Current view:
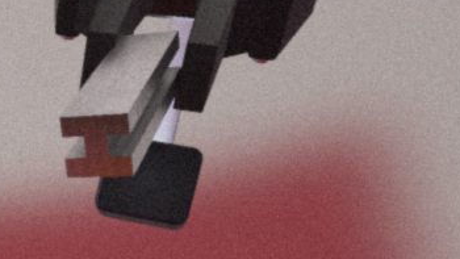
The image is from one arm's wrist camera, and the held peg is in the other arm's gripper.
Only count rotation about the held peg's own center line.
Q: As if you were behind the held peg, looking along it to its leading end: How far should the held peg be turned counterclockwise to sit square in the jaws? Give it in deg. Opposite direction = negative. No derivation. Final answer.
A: 15

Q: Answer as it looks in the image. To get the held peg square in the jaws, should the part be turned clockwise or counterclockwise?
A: clockwise

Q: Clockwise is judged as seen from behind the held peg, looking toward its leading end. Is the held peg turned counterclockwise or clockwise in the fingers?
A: clockwise

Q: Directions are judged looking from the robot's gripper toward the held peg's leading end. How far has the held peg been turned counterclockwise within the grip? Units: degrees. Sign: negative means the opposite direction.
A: -15
